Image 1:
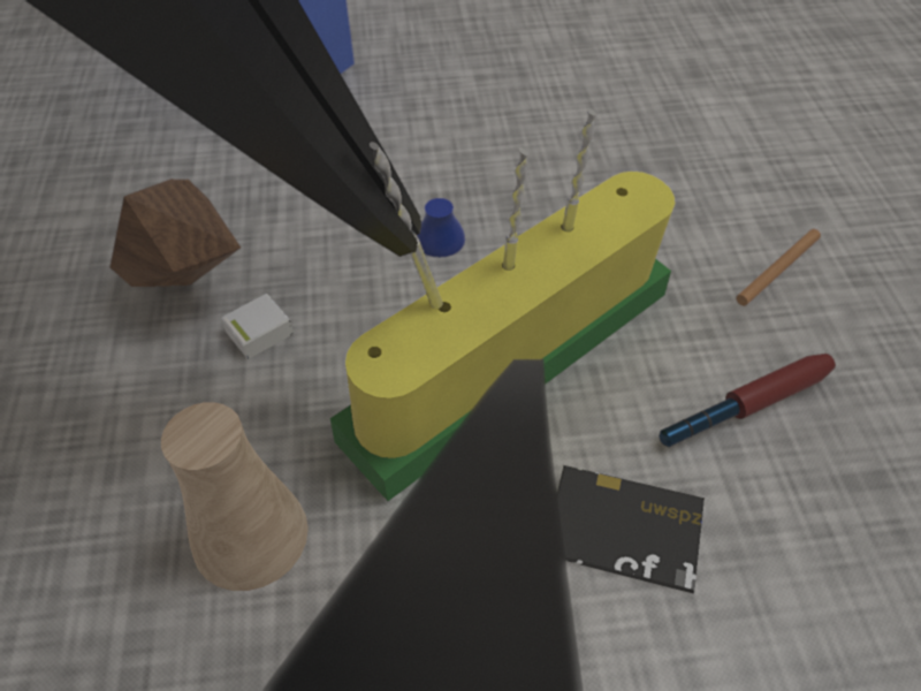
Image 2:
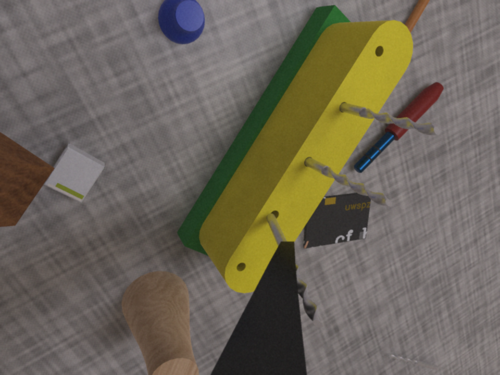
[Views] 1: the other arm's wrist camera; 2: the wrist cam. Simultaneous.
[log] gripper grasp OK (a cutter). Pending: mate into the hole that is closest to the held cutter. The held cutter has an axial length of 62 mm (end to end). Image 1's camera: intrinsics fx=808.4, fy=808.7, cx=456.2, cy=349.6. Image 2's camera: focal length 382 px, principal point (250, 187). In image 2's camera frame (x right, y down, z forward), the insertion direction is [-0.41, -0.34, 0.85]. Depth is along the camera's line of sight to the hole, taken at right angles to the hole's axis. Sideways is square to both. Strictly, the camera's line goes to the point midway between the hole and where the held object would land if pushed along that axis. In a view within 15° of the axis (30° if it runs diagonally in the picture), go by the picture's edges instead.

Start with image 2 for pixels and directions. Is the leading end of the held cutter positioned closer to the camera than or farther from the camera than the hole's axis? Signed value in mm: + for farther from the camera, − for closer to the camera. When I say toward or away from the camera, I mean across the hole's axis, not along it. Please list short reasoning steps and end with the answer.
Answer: Image 2: leading end at (270, 217), hole at (274, 215)
Image 1: leading end at (437, 304), hole at (444, 306)
Let g be the gap along the axis, d the offset away from image 2's camera, and s the offset downward in image 2
s ≈ 1.7 mm
In image 2 it looks -0.8 mm out along the axis: 0.61 g + 0.79 d - 0.01 s = -0.8
In image 1 it looks 0.5 mm out along the axis: 0.62 g - 0.67 d - 0.41 s = 0.5
Solving: g = 0.5 mm, d = -1.4 mm
=> -1.4

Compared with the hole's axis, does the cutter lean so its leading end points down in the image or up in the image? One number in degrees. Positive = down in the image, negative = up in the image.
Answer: -12

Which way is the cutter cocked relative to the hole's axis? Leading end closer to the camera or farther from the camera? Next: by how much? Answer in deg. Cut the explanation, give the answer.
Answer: farther, 9 degrees

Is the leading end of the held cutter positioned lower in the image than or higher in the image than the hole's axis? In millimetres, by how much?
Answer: lower, 1.7 mm

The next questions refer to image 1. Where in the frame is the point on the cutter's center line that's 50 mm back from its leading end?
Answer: (388, 182)

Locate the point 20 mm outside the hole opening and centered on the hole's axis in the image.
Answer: (445, 263)

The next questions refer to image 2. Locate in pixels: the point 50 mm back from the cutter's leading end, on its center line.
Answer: (305, 295)

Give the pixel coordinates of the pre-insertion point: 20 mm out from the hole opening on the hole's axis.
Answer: (299, 236)

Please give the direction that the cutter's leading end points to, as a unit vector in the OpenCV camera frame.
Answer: [-0.16, -0.40, 0.90]

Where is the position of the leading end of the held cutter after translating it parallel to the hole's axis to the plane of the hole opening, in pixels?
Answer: (269, 216)

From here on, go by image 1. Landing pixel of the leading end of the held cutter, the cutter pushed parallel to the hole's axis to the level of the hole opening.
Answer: (437, 305)

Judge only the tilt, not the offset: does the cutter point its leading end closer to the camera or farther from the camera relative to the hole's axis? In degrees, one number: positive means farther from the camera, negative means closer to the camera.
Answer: -1

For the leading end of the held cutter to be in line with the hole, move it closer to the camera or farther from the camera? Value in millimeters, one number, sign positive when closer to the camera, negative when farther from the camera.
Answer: 0.3

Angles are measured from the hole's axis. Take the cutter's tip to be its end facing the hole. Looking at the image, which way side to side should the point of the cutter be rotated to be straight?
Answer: Left

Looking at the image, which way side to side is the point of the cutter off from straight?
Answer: Right
